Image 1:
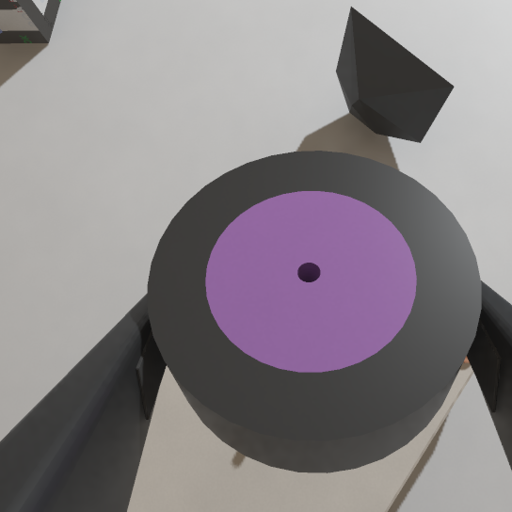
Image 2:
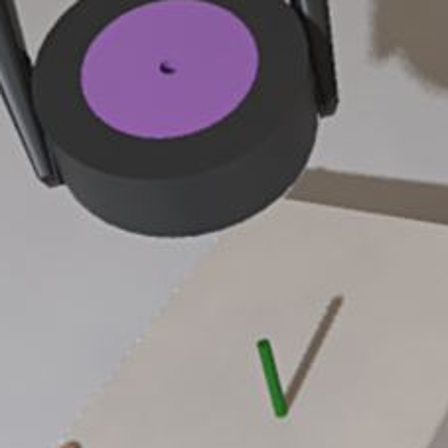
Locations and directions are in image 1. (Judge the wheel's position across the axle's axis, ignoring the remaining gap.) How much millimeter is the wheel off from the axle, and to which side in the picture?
4.6 mm to the right

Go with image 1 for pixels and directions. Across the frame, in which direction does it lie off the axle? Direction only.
right

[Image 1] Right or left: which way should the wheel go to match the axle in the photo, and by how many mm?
Left, 4.6 mm

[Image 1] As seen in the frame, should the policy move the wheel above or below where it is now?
Above

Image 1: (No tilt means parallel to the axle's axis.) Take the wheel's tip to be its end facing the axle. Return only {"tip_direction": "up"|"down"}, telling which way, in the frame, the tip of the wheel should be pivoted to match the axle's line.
{"tip_direction": "up"}

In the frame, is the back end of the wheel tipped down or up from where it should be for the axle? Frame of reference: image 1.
up

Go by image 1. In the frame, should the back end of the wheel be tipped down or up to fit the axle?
down
